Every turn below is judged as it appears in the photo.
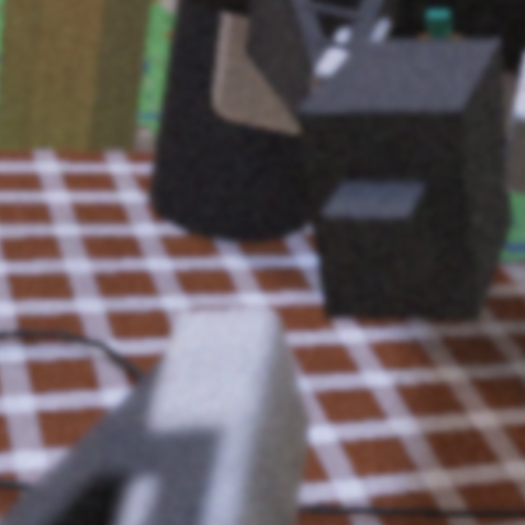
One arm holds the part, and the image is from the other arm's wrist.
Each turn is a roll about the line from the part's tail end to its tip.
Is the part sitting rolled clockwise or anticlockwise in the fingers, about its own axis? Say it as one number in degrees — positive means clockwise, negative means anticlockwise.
-15
